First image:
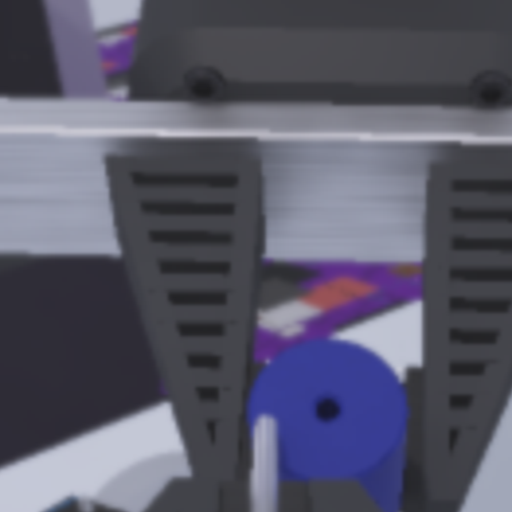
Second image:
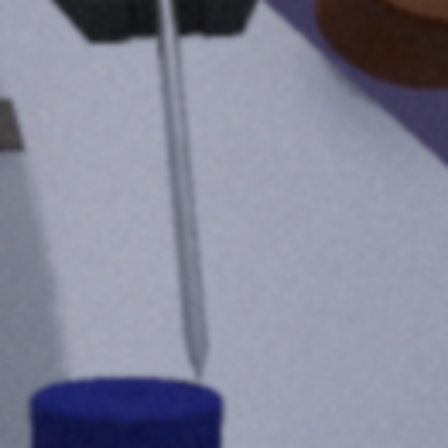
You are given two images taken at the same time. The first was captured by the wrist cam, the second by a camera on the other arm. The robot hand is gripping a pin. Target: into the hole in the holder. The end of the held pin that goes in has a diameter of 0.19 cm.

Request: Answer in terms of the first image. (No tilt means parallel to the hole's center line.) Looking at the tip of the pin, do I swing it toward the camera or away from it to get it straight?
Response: Toward

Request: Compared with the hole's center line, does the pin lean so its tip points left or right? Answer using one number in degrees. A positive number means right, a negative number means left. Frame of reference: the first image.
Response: 0

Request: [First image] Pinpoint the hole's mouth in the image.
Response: (327, 408)

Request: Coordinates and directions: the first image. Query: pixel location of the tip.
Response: (265, 419)

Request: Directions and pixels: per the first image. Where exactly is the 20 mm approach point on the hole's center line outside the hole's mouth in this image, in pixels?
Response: (324, 313)

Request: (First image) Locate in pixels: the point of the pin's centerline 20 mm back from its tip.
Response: (264, 465)

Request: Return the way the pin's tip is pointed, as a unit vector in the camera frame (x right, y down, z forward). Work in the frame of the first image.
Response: [0.00, -0.20, 0.98]

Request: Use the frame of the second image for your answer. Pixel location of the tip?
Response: (199, 379)

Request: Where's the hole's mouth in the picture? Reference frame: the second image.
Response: (126, 393)

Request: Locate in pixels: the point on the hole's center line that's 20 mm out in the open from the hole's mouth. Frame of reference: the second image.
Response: (126, 133)

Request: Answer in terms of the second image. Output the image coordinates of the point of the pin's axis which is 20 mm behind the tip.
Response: (179, 162)

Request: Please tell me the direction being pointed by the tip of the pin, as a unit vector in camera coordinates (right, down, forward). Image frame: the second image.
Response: [0.07, 0.95, -0.31]

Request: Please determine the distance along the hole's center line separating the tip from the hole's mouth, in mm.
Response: 0.8

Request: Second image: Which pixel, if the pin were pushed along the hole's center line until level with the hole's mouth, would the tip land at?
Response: (199, 389)

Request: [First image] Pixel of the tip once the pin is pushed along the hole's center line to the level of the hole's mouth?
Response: (265, 422)

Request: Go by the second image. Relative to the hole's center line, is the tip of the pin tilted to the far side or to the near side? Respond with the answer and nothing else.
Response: Near side
